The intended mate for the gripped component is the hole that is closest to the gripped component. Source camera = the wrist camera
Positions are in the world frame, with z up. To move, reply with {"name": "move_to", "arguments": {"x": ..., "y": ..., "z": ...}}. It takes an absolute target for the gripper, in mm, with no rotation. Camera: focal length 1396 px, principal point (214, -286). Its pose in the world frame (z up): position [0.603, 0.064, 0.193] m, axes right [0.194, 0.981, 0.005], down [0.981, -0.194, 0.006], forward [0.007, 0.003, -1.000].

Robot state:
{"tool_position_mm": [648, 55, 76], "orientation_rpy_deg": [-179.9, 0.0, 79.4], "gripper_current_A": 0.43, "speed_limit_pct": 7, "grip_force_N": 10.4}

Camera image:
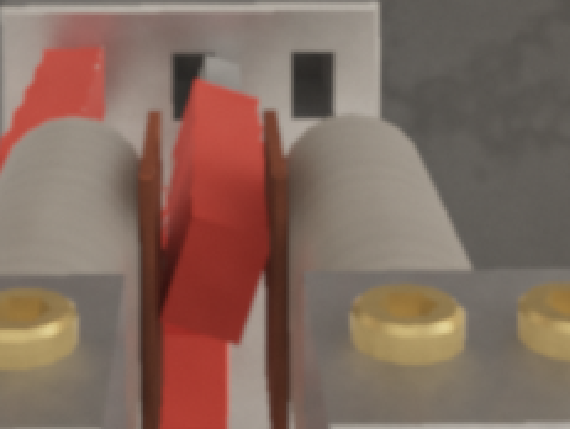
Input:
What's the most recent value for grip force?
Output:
10.4 N
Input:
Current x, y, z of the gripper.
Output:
[648, 55, 76]
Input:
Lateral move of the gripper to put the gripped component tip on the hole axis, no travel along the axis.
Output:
{"name": "move_to", "arguments": {"x": 648, "y": 53, "z": 76}}
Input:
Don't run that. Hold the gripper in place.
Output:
{"name": "move_to", "arguments": {"x": 648, "y": 55, "z": 76}}
